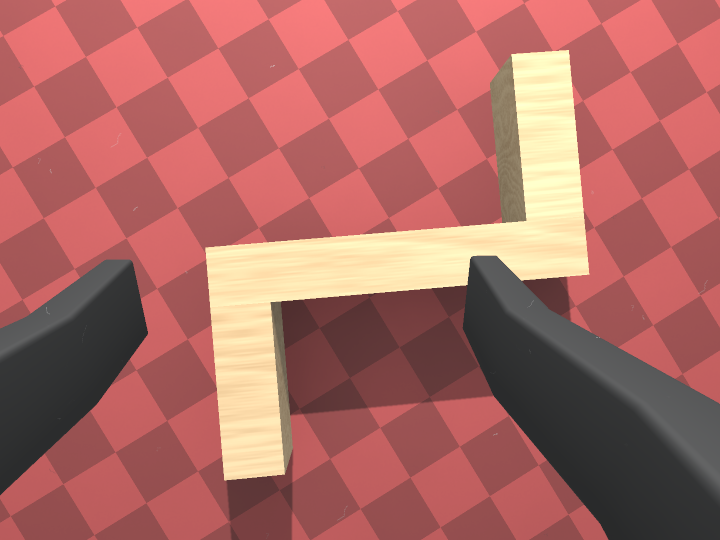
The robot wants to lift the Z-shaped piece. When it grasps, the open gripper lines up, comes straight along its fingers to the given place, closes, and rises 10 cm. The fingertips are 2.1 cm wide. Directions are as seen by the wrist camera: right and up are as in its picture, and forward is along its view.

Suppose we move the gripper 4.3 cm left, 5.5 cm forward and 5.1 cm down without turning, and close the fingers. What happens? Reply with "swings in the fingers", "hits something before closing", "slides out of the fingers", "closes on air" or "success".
success
